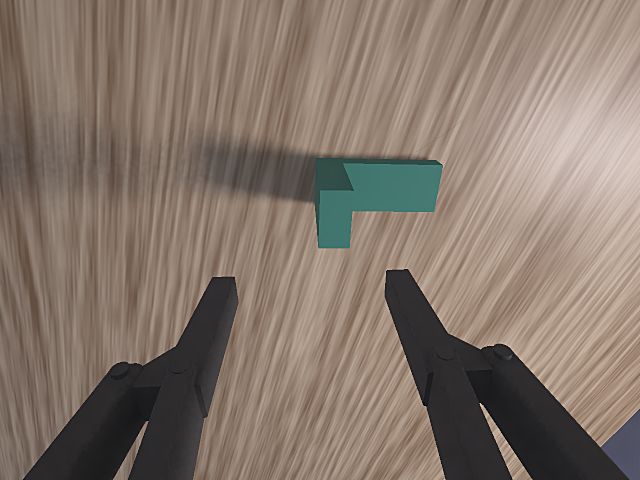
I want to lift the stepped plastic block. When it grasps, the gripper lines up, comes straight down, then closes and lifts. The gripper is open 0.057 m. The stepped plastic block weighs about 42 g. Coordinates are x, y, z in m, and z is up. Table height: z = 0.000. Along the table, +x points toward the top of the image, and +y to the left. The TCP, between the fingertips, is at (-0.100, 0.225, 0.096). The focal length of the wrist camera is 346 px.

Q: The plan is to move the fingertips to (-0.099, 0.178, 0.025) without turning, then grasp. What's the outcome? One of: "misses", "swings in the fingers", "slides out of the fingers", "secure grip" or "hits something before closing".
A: hits something before closing

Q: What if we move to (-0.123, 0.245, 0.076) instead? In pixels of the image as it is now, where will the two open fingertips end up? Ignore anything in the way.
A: (207, 307) and (331, 302)

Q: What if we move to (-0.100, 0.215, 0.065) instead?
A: (271, 251) and (393, 246)

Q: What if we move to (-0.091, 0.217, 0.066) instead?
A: (264, 234) and (390, 229)
